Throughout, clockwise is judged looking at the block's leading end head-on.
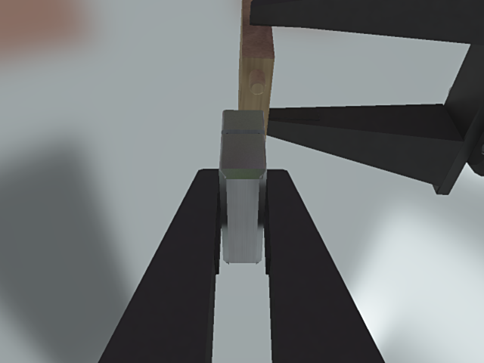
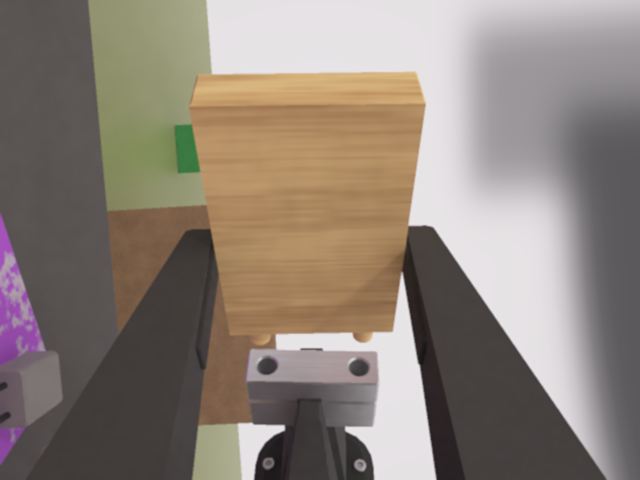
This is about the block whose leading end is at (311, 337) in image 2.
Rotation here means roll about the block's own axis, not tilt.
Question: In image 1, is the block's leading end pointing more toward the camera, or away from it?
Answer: Toward
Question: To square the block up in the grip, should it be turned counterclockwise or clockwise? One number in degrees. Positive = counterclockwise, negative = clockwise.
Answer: 0.0
